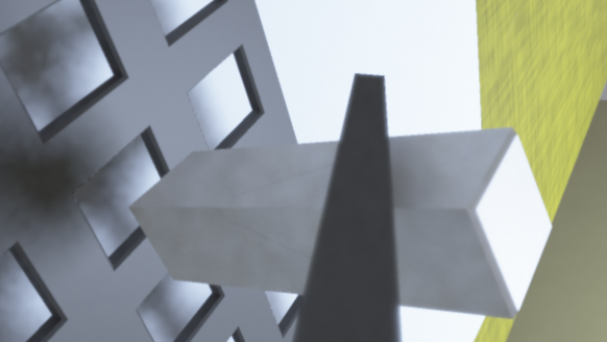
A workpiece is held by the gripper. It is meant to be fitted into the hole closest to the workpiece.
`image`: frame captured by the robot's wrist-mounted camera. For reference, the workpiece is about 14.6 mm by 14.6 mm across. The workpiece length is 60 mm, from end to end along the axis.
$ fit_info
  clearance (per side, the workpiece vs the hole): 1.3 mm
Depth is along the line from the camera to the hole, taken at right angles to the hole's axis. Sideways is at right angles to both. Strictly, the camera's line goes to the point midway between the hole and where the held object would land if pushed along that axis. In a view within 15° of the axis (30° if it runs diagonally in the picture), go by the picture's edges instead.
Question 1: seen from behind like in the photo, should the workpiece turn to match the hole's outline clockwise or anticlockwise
anticlockwise

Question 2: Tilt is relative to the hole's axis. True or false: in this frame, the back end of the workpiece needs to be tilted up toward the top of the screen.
False

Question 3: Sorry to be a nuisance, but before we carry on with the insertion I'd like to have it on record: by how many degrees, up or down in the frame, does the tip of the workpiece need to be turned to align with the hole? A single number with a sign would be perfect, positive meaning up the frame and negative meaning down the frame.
+9°

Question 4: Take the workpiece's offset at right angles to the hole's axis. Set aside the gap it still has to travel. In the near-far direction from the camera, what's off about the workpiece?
It's too near the camera.

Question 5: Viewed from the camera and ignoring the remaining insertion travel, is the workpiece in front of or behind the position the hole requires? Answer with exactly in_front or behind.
in_front

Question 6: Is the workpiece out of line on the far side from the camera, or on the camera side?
On the camera side, 1.2 mm.

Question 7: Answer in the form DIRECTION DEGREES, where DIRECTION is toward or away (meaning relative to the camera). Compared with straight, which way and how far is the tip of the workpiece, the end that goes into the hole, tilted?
away 13

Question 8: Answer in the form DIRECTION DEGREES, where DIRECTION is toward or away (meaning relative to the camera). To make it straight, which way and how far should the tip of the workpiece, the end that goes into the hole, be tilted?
toward 13
